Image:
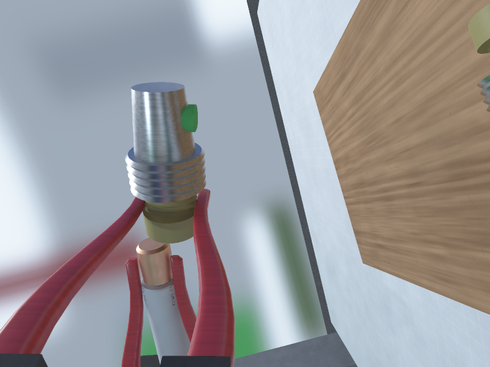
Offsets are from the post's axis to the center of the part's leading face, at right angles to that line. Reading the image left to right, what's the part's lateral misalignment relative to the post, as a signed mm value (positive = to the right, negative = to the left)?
+12.0 mm

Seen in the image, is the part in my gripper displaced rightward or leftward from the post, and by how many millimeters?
Rightward, 12.0 mm

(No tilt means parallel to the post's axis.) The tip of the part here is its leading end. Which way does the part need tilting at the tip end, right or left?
Right

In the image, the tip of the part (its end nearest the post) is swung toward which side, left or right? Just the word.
left

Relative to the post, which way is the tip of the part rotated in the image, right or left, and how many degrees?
Left, 3 degrees

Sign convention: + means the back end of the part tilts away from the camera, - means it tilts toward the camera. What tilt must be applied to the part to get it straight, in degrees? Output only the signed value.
+9

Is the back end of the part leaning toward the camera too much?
Yes
